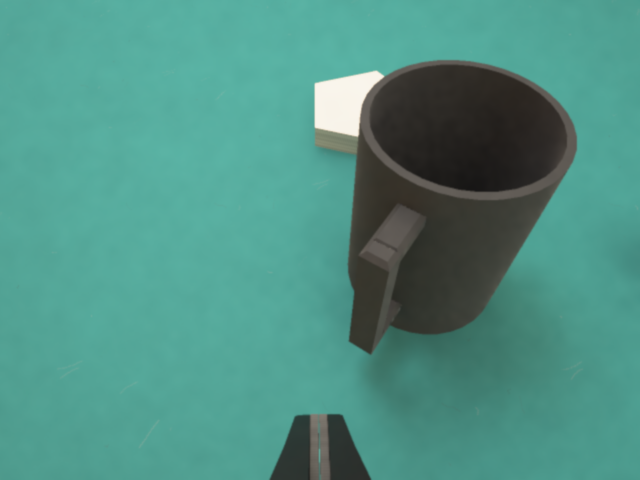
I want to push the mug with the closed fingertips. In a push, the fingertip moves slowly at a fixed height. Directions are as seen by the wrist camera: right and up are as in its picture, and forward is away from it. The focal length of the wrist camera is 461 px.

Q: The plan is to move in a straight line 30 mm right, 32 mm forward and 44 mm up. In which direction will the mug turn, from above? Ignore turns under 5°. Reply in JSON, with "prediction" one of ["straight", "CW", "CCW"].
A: {"prediction": "straight"}

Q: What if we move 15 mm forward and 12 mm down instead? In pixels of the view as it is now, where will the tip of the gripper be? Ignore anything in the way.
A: [318, 439]

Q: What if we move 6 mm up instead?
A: [318, 399]

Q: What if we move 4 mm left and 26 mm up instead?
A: [306, 332]

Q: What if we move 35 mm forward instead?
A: [319, 382]
